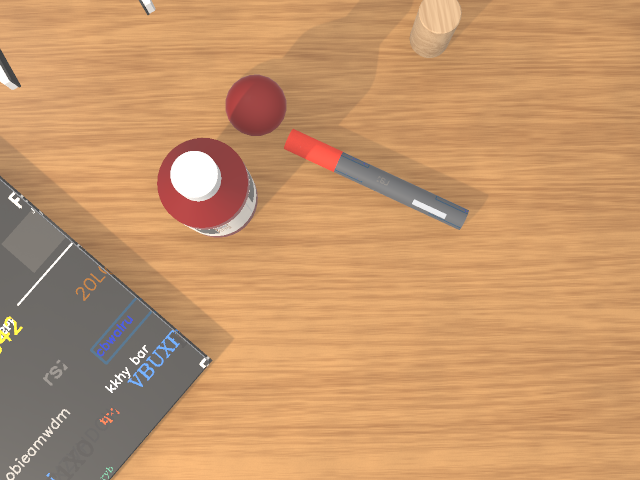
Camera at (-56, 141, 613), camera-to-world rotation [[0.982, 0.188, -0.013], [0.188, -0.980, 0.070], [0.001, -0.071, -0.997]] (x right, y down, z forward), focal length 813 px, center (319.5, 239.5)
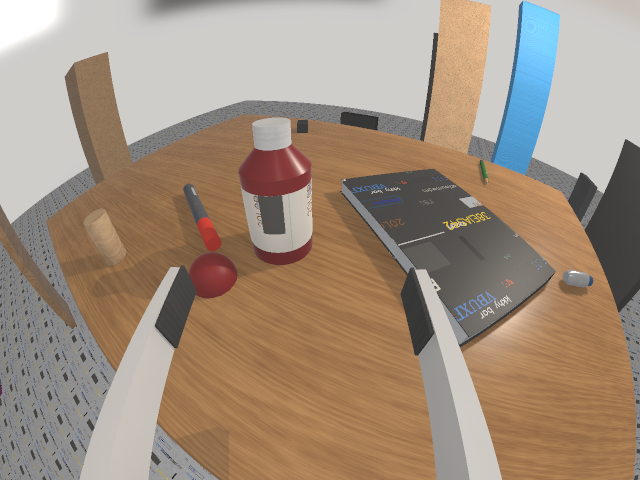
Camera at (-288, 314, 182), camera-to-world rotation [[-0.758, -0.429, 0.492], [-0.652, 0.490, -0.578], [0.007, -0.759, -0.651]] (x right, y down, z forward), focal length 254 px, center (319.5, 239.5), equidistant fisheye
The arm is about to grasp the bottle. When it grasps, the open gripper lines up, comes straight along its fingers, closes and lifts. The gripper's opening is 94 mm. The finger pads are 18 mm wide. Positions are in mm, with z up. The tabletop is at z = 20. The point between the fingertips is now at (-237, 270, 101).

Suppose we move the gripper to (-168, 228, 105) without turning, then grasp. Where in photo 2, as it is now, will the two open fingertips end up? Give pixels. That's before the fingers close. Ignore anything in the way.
(199, 187) and (337, 183)

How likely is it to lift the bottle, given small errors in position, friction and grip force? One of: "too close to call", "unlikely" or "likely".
unlikely
